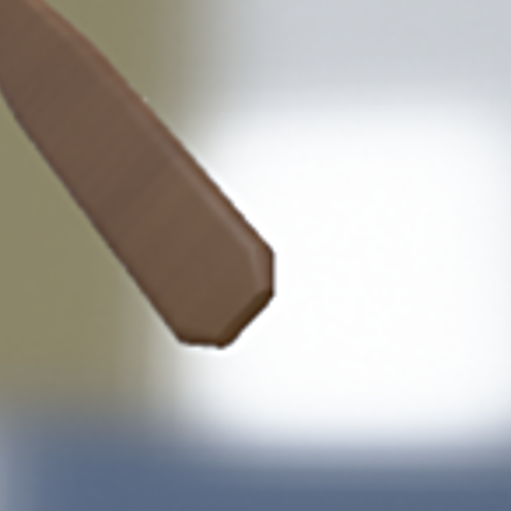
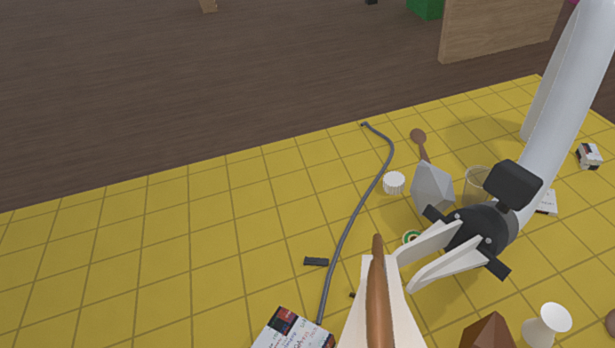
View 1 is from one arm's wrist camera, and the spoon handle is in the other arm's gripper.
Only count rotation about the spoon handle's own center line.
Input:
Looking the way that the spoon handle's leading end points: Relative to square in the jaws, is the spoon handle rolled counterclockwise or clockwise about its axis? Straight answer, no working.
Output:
Counterclockwise
